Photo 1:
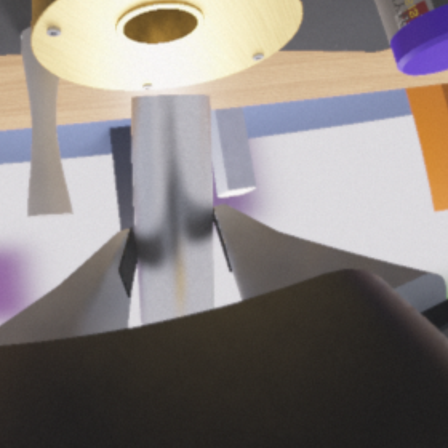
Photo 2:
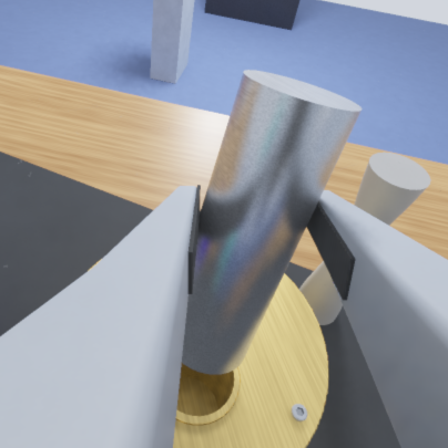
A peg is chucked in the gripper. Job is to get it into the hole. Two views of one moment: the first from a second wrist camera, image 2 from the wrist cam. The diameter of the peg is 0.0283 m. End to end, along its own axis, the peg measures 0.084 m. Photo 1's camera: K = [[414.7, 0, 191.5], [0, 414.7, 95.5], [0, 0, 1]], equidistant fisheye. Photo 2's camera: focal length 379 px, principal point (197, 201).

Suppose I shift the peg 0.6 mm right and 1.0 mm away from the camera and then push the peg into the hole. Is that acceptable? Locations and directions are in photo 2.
Not yet. That move goes the wrong way. Tilt the peg's tail end 3.7° left and 15.7° towards the camera, pivoting on its leading end. Move the peg 0.6 mm right and 1.0 mm towards the camera. Then guide it straight in.

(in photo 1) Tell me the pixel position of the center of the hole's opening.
(160, 27)

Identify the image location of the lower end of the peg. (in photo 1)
(170, 96)

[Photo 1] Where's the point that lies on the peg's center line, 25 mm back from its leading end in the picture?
(172, 167)

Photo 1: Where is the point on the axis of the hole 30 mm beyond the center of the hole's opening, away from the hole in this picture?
(170, 103)

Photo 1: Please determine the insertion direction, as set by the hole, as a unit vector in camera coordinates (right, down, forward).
[-0.14, -0.94, 0.31]

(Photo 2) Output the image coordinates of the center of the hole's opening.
(196, 374)

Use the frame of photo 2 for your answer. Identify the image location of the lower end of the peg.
(205, 336)

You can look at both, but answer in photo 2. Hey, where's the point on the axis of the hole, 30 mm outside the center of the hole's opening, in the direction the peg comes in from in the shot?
(207, 336)

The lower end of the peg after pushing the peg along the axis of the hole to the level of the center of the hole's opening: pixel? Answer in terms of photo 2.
(195, 371)

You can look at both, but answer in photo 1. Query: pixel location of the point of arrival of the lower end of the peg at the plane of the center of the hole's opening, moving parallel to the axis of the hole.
(161, 28)

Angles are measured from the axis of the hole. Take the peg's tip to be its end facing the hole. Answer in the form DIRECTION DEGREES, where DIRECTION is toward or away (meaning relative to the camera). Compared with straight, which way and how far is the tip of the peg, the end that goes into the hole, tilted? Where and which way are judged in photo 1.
toward 14.8

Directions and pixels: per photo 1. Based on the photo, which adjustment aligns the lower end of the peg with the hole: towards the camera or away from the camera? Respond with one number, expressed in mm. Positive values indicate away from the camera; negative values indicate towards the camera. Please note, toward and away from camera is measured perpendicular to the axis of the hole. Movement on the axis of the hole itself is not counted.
-1.1
